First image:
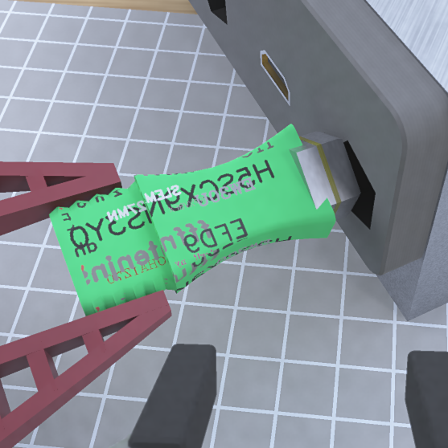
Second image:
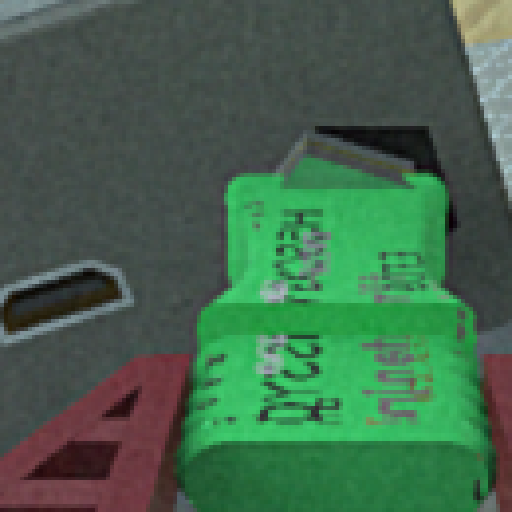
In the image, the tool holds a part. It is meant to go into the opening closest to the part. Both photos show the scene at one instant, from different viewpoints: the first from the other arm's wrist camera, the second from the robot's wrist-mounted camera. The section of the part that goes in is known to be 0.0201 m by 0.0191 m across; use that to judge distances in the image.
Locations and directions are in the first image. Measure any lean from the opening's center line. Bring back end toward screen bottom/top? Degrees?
Toward screen bottom, 2°

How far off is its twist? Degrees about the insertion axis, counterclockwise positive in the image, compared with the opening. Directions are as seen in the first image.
-18

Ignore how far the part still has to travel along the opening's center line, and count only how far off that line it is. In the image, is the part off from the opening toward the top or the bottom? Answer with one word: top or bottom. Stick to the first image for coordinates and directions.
top

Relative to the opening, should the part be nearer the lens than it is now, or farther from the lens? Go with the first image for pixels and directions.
Nearer
